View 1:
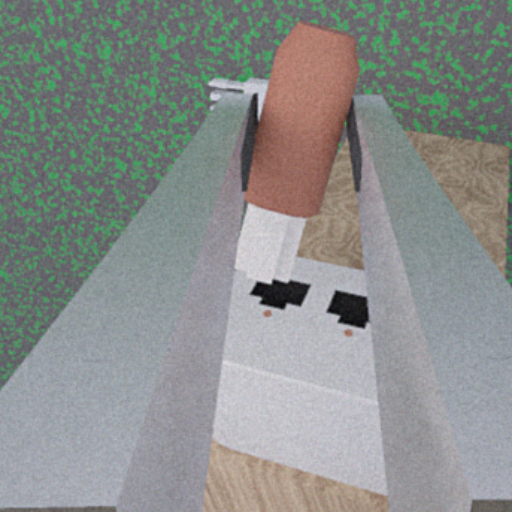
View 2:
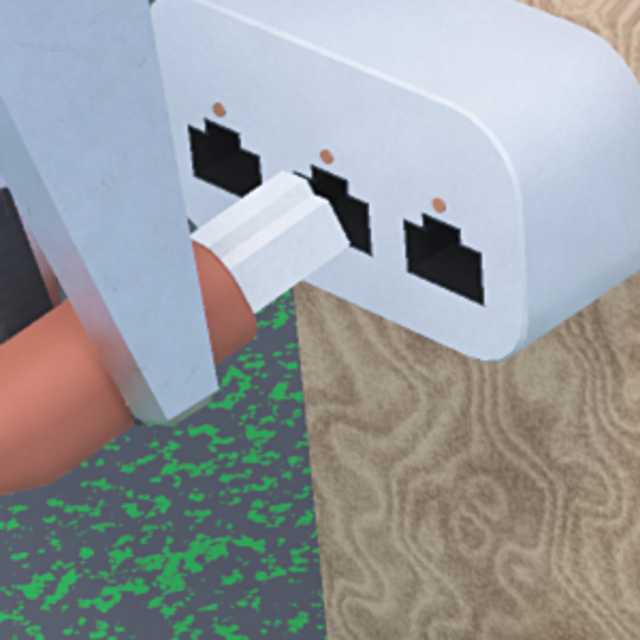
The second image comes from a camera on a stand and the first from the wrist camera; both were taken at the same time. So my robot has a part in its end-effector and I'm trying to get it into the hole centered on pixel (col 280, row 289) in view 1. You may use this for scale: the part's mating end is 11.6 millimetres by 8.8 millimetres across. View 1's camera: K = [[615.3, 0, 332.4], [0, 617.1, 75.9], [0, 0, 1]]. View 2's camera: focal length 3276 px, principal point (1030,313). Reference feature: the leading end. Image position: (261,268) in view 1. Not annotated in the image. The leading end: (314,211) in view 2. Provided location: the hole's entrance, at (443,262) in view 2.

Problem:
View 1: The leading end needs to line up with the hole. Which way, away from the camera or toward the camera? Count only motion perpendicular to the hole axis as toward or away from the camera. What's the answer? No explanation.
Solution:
away
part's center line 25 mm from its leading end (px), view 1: (293,153)
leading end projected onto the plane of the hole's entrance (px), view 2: (424,146)
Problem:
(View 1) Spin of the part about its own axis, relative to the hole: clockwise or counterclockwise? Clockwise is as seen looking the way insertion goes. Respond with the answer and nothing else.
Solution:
counterclockwise
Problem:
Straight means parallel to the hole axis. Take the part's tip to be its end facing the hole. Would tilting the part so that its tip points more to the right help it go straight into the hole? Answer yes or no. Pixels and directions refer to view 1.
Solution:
yes
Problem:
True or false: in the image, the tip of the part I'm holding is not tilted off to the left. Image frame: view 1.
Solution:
False
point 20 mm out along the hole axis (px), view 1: (280,218)
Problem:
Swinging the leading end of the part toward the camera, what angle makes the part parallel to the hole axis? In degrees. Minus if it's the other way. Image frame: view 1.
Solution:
-10.0
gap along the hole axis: 19.2 mm
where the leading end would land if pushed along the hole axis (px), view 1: (262,341)
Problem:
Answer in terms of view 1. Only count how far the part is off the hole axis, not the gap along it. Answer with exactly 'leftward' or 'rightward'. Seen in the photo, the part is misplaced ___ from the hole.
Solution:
leftward
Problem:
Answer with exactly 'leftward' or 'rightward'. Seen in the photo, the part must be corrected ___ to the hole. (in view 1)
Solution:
rightward
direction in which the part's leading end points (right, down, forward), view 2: [0.69, -0.57, 0.46]
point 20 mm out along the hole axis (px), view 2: (331,333)
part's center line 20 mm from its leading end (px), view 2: (179,306)
